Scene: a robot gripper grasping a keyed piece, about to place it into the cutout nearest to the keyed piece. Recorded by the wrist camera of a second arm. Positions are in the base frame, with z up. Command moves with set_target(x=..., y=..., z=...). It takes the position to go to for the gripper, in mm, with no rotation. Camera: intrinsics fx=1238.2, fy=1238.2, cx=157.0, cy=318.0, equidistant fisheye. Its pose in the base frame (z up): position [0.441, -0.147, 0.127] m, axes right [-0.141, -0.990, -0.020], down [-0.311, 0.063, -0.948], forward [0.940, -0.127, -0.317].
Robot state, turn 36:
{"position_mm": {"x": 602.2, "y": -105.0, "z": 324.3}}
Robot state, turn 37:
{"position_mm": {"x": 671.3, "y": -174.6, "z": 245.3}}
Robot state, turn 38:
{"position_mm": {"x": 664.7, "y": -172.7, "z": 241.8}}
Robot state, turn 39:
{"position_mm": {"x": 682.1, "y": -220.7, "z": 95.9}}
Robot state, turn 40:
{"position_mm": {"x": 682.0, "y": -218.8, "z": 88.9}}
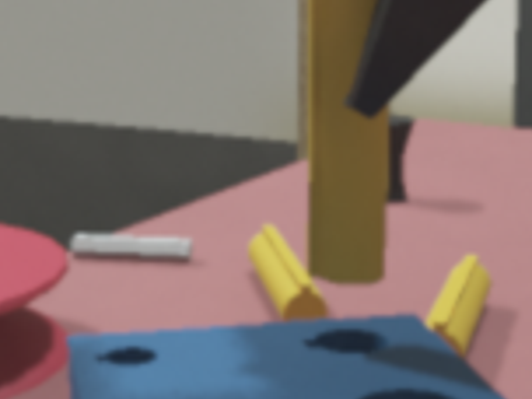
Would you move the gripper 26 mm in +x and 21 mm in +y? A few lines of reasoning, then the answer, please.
Now at {"x": 682.0, "y": -218.8, "z": 88.9}
Move by {"x": 26.0, "y": 21.0, "z": 0.0}
x: 682.0 + 26.0 = 708.0
y: -218.8 + 21.0 = -197.8
z: 88.9 + 0.0 = 88.9
So: set_target(x=708.0, y=-197.8, z=88.9)
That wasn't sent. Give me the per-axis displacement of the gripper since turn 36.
{"x": 79.8, "y": -113.8, "z": -235.4}
